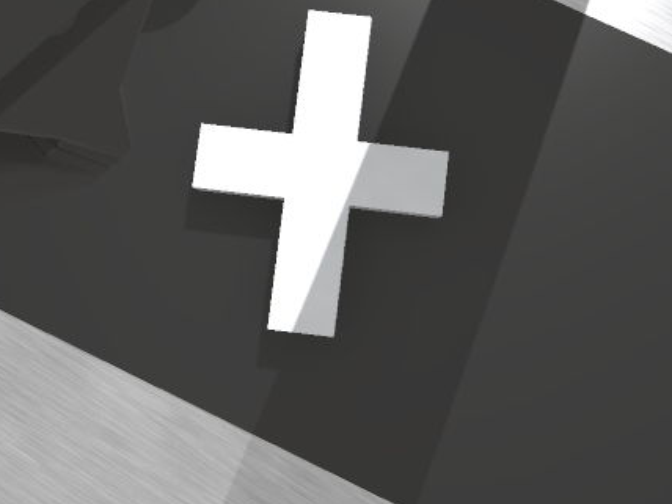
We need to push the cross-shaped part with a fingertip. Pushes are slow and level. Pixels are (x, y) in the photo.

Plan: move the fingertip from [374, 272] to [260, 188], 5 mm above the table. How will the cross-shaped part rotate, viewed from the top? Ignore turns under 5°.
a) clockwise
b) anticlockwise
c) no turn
a
